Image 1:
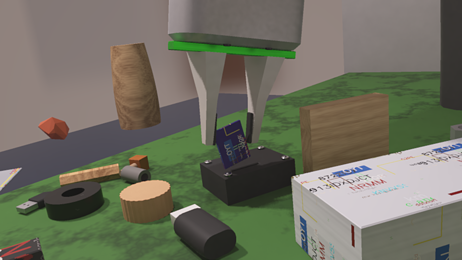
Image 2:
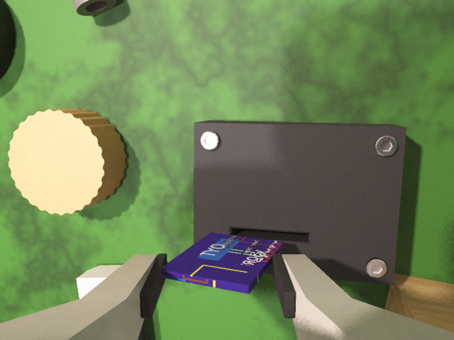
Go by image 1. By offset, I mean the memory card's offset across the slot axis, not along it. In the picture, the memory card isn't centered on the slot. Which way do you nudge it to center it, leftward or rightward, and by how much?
Rightward, 6.0 mm
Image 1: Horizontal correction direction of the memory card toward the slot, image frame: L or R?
R
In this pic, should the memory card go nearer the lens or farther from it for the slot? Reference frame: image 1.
Farther
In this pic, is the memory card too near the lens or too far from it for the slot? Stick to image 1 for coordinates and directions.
Too near
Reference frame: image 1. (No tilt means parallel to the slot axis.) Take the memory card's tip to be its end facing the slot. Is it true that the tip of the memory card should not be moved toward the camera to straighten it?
No
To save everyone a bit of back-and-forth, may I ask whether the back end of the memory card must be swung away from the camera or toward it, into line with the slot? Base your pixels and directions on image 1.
Away
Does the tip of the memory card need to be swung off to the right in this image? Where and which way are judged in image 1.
No.
